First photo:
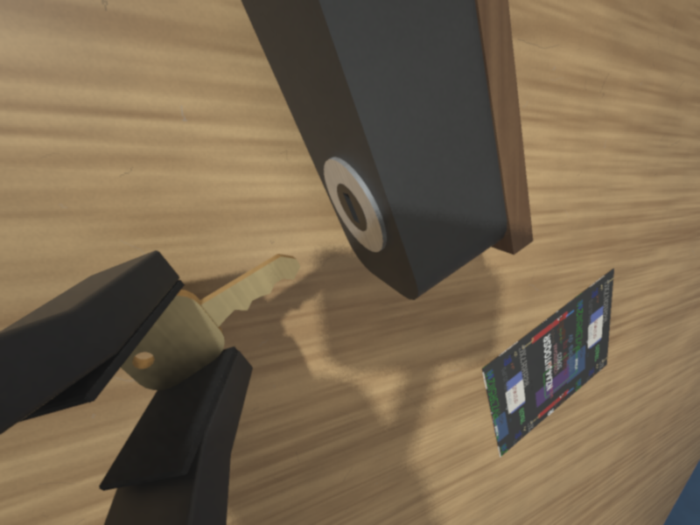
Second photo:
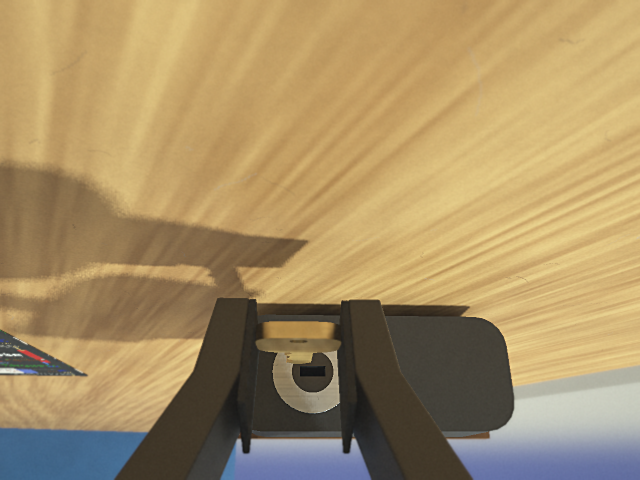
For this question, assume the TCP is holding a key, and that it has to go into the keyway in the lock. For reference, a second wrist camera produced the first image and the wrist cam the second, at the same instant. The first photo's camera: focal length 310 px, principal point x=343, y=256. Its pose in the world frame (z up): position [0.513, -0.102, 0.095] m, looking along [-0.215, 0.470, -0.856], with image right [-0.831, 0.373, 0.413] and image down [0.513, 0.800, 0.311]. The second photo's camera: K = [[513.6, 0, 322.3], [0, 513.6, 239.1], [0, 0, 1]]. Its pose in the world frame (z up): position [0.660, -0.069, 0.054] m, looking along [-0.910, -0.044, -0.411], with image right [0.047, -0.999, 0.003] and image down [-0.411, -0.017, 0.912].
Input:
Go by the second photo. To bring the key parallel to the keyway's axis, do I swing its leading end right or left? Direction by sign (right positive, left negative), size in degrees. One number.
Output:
0.3
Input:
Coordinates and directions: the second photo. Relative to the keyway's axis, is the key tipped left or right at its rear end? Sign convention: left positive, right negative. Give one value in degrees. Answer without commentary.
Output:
-0.3
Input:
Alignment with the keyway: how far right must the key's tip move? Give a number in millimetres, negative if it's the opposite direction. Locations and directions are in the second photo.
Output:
5.0
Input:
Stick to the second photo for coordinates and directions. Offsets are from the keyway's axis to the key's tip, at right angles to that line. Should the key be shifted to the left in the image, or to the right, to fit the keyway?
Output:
It should be shifted to the right.
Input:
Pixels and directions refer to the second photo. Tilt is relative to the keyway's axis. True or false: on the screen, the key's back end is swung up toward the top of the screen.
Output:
False
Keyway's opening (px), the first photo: x=351, y=207
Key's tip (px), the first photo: x=296, y=261
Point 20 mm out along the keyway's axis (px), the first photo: x=283, y=247
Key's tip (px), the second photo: x=297, y=359
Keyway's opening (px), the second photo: x=312, y=371
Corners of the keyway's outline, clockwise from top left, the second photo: x=299, y=365, x=325, y=366, x=325, y=376, x=299, y=376
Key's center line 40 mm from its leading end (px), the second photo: x=298, y=332
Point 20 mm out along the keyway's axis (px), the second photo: x=314, y=359
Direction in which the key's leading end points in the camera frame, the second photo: [-0.05, 0.37, 0.93]
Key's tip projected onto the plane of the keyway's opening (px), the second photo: x=297, y=370
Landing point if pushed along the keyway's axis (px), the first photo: x=358, y=224
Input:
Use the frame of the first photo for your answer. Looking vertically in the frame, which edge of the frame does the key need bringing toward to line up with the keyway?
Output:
The top edge
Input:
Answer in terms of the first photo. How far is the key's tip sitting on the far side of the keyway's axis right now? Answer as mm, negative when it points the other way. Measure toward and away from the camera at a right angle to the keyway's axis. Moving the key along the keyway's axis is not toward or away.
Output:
2.1
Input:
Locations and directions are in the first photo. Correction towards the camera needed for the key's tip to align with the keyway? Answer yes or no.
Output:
Yes
